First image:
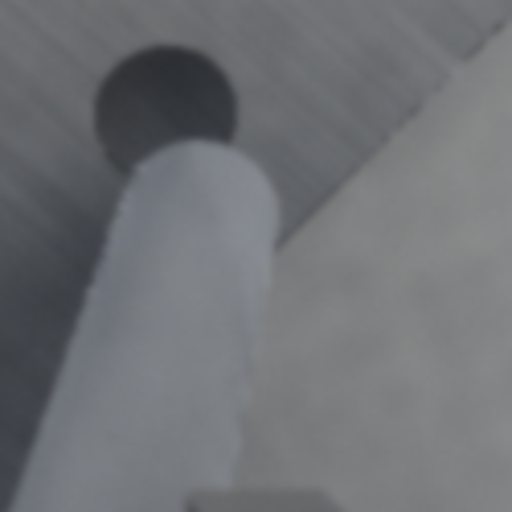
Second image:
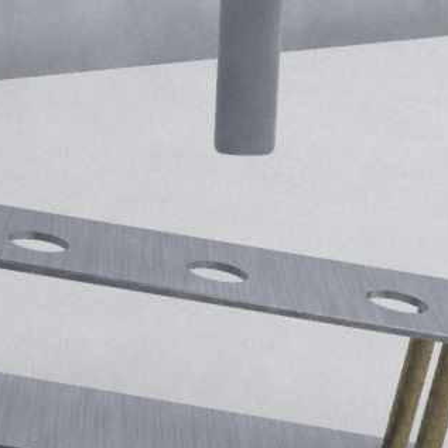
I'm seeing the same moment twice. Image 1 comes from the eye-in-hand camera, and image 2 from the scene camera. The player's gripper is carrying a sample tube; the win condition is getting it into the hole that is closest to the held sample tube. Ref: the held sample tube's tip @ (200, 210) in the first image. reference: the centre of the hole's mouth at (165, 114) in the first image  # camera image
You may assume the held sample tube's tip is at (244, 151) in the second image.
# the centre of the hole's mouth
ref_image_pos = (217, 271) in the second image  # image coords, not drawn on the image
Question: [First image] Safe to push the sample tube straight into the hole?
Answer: Not yet. Swing the sample tube's rear end 10 degrees right, pivoting on its tip. Move the sample tube 1 mm left and 1 mm towards the camera. Then push it straight in.
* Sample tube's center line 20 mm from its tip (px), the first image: (173, 314)
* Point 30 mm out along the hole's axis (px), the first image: (197, 229)
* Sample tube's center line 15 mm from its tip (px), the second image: (247, 70)
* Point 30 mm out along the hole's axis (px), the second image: (249, 120)
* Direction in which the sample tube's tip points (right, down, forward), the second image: [-0.01, 0.97, 0.26]
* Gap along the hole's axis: 24 mm
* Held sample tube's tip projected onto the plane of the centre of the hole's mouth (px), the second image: (218, 272)
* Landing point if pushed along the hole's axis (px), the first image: (173, 120)
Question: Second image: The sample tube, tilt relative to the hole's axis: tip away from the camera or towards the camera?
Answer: Towards
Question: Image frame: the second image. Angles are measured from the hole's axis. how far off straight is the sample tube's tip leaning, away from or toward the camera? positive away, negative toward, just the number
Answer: -5°
